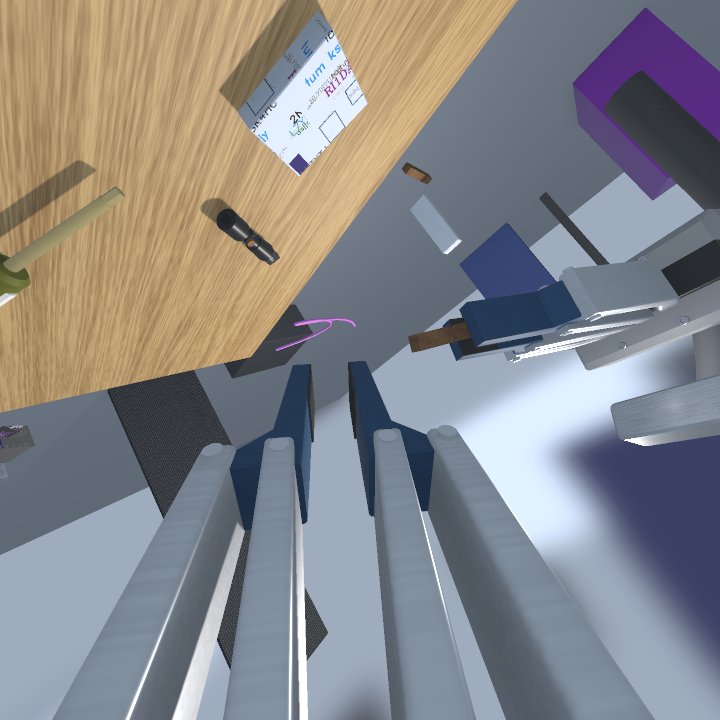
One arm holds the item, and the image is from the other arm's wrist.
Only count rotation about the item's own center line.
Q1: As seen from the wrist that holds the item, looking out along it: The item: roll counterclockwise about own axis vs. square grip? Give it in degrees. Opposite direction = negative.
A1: 18.5

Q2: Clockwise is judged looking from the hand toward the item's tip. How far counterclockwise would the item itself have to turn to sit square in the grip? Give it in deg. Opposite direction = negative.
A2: -18.5

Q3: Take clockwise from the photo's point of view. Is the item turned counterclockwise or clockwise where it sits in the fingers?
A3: clockwise
